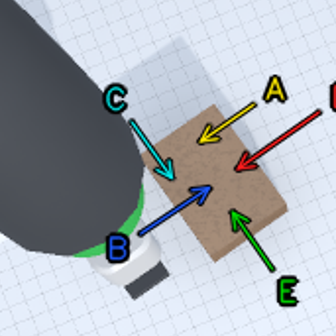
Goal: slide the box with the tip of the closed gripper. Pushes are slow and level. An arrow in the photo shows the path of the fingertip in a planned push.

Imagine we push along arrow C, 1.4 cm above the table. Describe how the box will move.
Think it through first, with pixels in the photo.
The push goes from (131, 121) to (171, 177).
In the photo, it goes mostly down.
The center of mass is at (214, 183).
The push's line passes left of the center of mass.
Pushing down, left of the center of mass, turns it counterclockwise.
Answer: It slides, and turns counterclockwise by about 15° (seen from above).
